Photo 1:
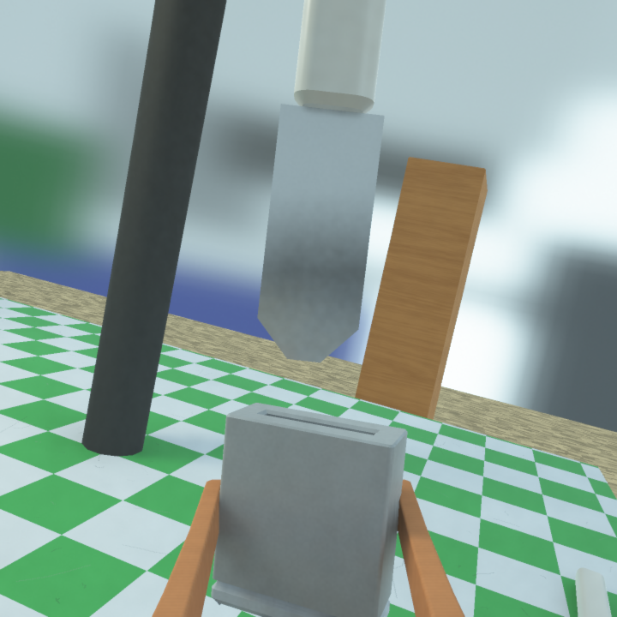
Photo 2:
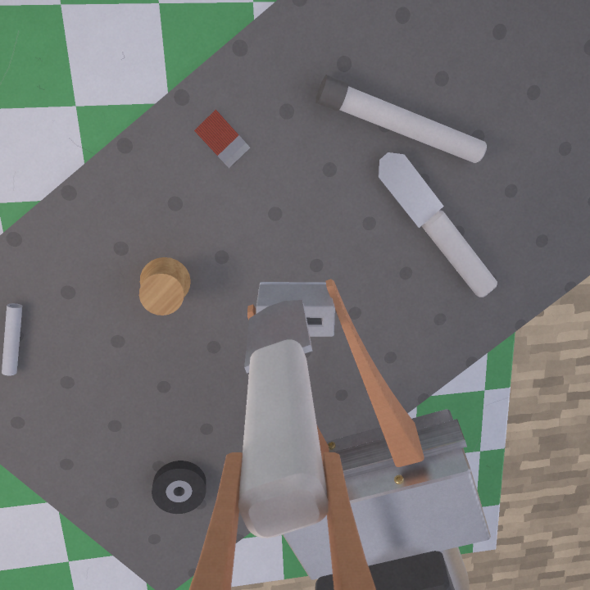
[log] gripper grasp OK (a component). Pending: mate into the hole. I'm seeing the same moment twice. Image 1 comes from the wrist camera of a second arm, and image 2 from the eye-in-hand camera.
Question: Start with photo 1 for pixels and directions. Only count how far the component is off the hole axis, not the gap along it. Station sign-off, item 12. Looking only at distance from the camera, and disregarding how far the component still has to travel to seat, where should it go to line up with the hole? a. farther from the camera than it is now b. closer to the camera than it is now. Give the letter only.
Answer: b
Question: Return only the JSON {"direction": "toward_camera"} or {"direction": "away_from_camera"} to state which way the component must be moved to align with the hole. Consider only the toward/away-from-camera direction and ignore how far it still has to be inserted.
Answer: {"direction": "toward_camera"}
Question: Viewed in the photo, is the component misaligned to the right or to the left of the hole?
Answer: Left
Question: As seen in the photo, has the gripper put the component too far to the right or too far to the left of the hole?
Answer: It has put it too far to the left.
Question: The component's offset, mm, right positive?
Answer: -3.8 mm
